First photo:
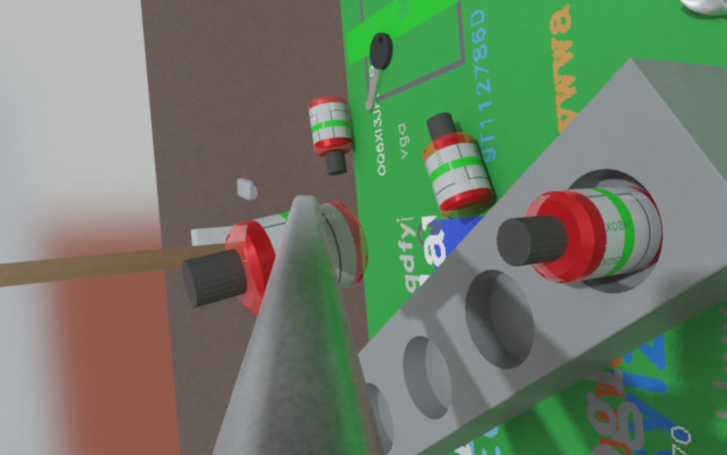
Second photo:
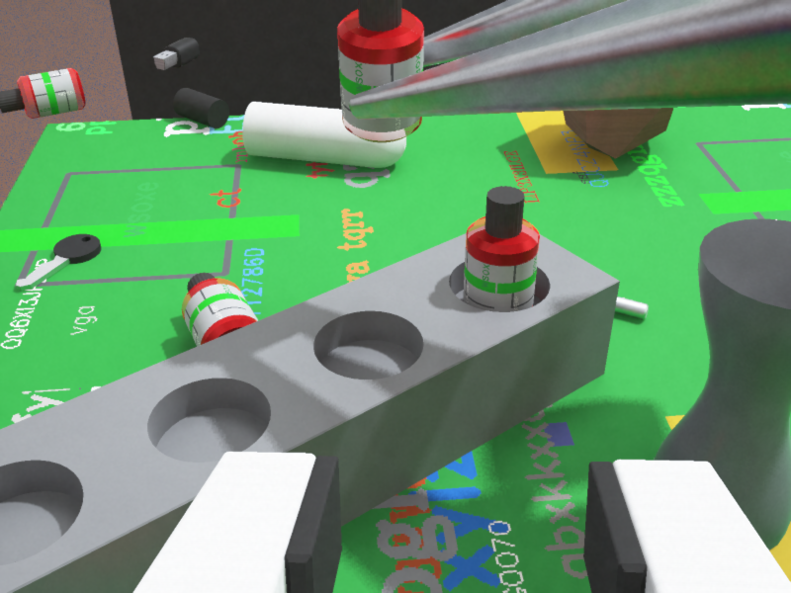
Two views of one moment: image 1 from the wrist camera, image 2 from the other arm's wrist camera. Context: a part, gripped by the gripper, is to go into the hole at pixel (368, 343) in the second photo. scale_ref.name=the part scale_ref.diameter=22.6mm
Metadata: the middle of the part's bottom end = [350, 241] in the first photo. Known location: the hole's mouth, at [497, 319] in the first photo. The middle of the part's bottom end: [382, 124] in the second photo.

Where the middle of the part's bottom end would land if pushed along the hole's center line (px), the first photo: [505, 225]
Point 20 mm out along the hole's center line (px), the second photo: [366, 287]
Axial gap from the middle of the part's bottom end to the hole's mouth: 55.3 mm
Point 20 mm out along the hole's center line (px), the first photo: [447, 329]
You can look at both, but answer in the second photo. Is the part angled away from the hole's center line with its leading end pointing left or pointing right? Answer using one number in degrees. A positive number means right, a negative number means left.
0
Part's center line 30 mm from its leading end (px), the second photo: [380, 25]
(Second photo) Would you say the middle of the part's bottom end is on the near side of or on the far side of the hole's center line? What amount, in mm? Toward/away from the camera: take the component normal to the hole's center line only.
Far side, 30.4 mm
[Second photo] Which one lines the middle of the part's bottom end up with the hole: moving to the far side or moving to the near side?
Near side
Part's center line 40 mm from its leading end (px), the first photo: [202, 280]
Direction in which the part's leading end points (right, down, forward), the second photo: [0.01, 0.73, 0.69]
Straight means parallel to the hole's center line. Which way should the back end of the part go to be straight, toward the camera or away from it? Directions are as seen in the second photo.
Away from the camera, by 8°.
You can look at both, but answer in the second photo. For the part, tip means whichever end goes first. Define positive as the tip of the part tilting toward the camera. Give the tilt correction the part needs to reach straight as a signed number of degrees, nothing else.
8
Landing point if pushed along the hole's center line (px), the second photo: [385, 284]
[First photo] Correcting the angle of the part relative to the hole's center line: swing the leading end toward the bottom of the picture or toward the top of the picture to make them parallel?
Down
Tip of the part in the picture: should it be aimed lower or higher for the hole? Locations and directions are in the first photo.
lower
